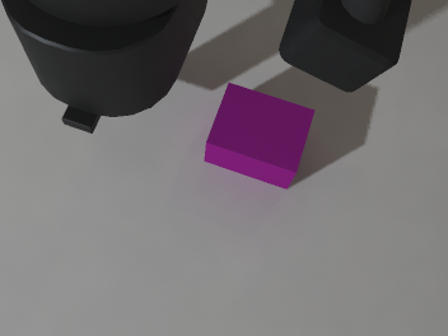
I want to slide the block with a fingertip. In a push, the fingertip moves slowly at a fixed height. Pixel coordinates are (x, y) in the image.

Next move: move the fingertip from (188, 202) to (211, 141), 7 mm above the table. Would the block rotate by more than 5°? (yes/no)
yes
